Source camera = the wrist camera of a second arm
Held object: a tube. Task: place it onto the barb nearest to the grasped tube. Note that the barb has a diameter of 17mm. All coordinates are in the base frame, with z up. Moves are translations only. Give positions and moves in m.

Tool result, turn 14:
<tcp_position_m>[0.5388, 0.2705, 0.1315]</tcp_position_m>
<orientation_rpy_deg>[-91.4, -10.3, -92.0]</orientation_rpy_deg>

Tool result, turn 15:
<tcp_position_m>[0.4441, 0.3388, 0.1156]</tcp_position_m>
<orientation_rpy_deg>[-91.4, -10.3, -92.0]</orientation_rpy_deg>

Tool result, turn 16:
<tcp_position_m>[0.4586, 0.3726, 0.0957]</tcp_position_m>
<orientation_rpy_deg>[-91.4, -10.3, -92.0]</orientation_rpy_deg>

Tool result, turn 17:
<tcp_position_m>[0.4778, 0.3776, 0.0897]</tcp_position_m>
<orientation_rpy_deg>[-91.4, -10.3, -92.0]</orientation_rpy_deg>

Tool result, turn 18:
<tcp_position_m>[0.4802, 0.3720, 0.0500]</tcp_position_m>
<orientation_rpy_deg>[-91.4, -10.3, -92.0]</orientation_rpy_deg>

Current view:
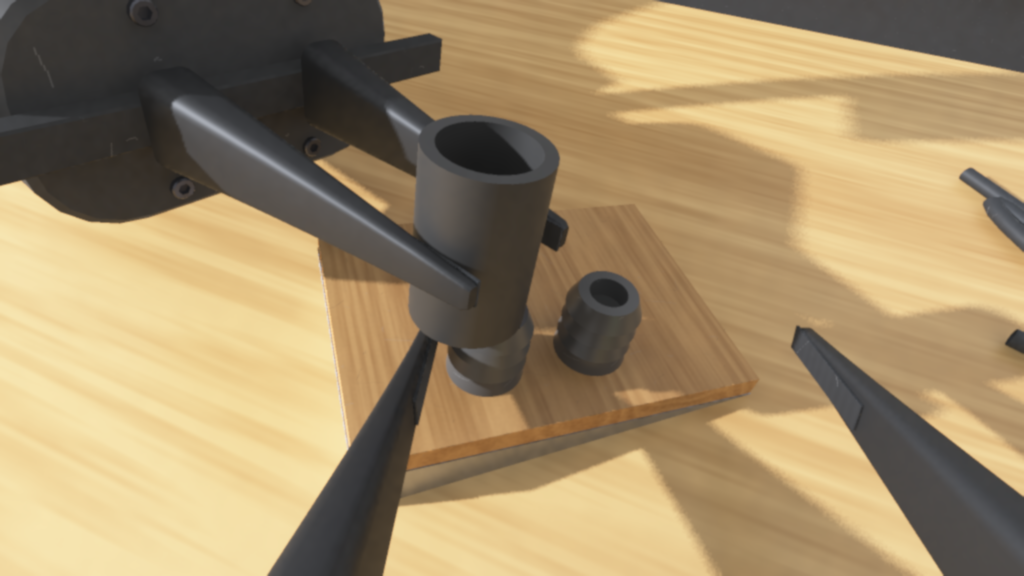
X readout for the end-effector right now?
0.4802
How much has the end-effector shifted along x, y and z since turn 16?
[0.0216, -0.0006, -0.0457]
